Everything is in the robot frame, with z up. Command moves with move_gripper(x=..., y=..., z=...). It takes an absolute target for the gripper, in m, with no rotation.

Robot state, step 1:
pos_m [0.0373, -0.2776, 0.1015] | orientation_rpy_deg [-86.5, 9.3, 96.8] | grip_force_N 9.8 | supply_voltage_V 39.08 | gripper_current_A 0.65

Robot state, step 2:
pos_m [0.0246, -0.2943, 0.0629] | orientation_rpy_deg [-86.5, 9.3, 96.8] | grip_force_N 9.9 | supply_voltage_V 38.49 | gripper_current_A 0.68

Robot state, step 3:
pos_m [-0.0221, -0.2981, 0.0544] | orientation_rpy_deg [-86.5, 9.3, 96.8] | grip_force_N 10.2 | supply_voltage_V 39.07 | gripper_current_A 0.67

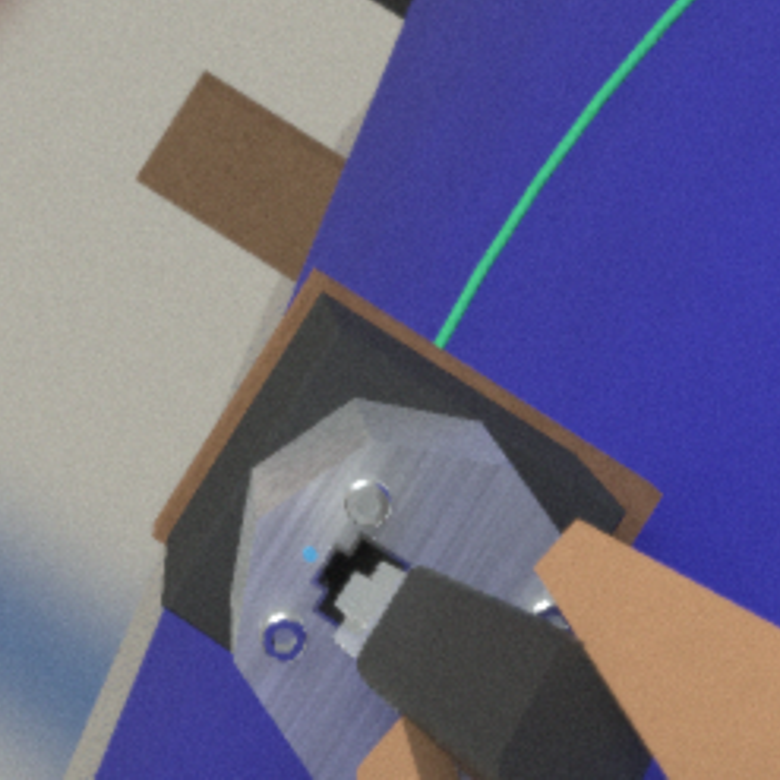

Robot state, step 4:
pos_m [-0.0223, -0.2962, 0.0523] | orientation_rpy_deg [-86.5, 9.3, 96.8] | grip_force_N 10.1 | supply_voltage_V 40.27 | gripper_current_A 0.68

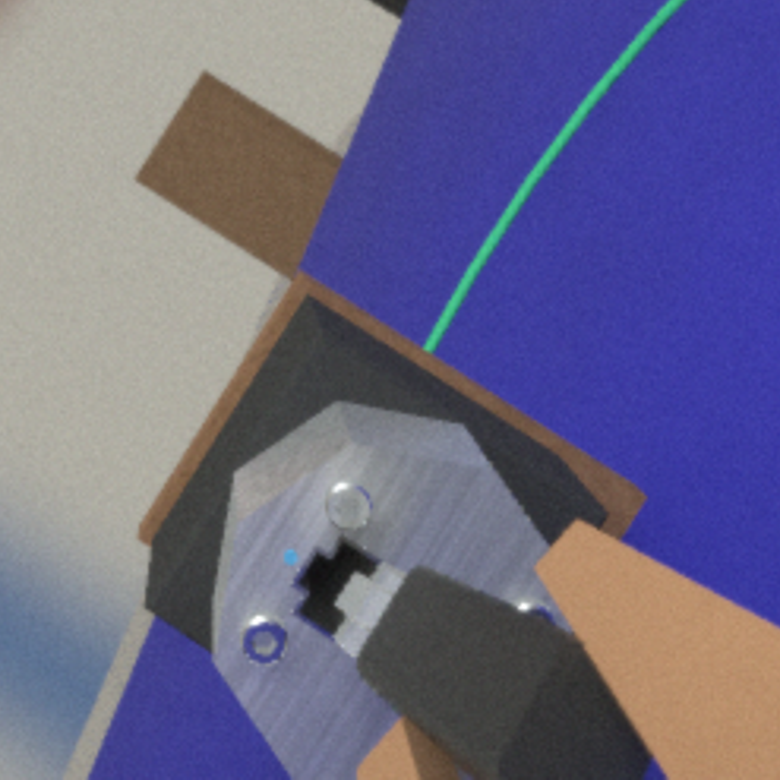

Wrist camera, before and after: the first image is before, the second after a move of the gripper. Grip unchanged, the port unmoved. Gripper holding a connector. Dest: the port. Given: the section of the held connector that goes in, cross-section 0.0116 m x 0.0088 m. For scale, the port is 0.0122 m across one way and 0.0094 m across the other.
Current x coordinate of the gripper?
-0.0223 m

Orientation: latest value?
[-86.5, 9.3, 96.8]

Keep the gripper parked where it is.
move_gripper(x=-0.0223, y=-0.2962, z=0.0523)
